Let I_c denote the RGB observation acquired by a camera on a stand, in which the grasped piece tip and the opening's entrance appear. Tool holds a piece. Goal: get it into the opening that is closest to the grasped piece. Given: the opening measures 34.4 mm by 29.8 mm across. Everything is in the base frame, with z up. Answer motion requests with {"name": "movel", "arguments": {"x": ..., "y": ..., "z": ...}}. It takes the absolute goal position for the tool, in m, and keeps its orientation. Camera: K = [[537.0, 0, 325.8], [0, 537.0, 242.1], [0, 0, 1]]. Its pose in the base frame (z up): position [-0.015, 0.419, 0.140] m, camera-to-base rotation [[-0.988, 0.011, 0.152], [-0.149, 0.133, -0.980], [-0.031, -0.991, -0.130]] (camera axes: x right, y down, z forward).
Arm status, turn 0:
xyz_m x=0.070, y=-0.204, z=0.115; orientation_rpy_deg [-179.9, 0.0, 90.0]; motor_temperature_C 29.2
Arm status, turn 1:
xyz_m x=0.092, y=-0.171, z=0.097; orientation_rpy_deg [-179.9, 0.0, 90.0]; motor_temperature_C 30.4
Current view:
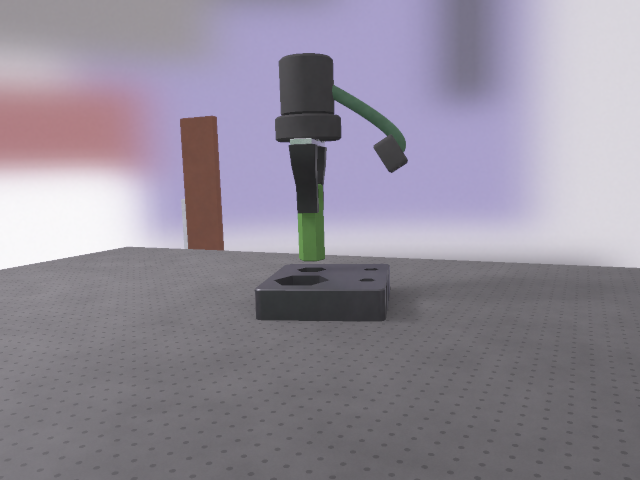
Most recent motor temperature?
30.4 C
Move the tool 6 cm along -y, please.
{"name": "movel", "arguments": {"x": 0.092, "y": -0.231, "z": 0.097}}
